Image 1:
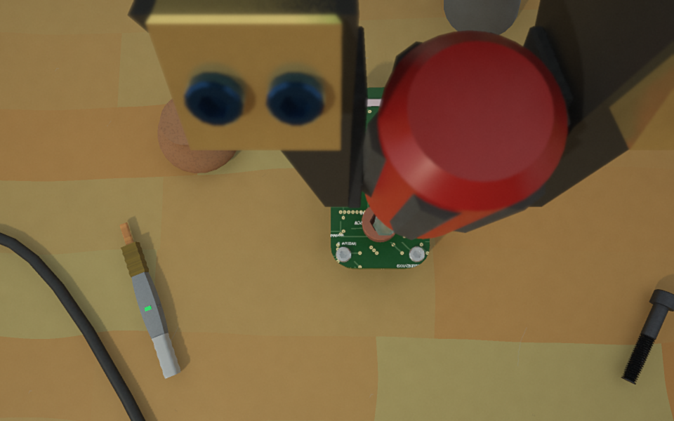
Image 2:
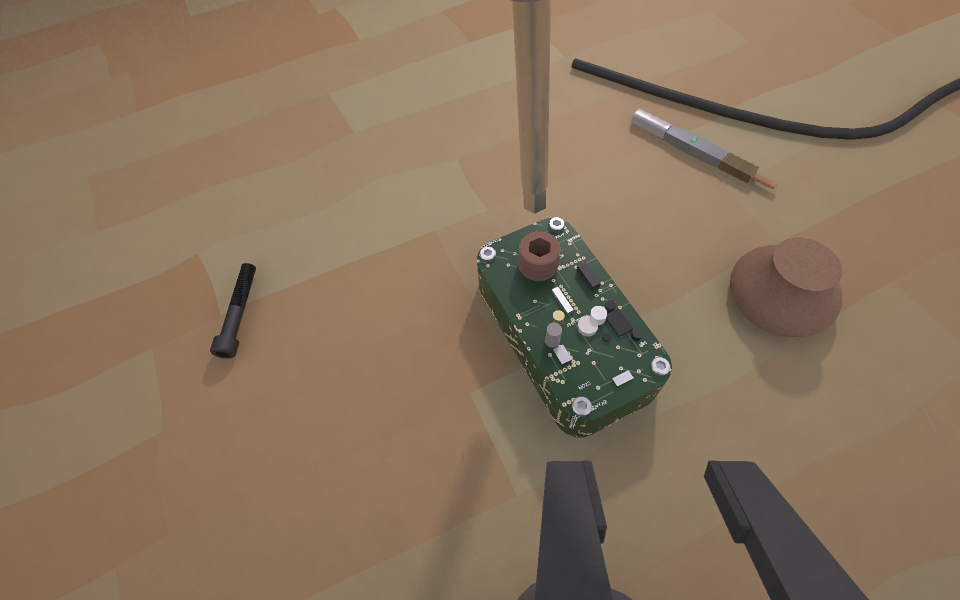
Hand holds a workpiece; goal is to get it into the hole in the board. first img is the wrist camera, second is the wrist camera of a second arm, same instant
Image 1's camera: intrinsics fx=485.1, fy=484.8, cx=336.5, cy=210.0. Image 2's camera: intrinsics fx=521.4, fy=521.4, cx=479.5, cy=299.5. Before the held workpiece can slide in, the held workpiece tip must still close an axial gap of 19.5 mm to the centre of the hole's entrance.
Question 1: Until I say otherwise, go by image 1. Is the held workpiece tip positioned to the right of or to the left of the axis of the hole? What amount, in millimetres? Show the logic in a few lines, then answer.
Bottom at (384, 225), hole at (380, 221)
Gap along the axis ≈ 19.5 mm
Pushed straight in, it lands at (382, 231)
Its miss has a component of 2.1 px to the right
Scale that way ≈ 2.54 px/mm
Offset = 2.1 / 2.54 = 0.8 mm
=> right, 0.8 mm
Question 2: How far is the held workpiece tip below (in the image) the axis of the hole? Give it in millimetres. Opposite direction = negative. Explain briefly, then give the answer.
Bottom at (384, 225), hole at (380, 221)
Gap along the axis ≈ 19.5 mm
Pushed straight in, it lands at (382, 231)
Its miss has a component of 9.7 px toward the bottom of the picture
Scale that way ≈ 2.51 px/mm
Offset = 9.7 / 2.51 = 3.9 mm
=> 3.9
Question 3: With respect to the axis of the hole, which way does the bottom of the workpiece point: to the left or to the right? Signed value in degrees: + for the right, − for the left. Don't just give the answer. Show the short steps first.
Bottom at (384, 225)
50 mm back along its center line: (403, 202)
If it were straight, that would be at (390, 203)
The difference has a component of 13.0 px to the right
At about 3.97 px/mm, that's 13.0 / 3.97 = 3.3 mm
Its top leans asin(3.3 / 50) = 4° that way, so its bottom points to the left
=> -4
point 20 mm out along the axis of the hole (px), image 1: (381, 214)
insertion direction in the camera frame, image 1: [0.07, 0.14, 0.99]
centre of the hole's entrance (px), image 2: (539, 247)
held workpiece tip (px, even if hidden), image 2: (535, 204)
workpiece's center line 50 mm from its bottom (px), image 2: (532, 74)
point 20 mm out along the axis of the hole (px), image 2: (543, 210)
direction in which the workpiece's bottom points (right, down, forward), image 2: [0.10, 0.48, 0.87]
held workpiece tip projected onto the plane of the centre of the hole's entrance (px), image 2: (532, 240)
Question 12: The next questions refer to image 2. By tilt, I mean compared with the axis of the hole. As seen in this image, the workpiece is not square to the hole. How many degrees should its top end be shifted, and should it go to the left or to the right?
3 degrees, to the right
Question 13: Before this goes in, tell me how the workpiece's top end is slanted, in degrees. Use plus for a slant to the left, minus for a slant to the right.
+3°
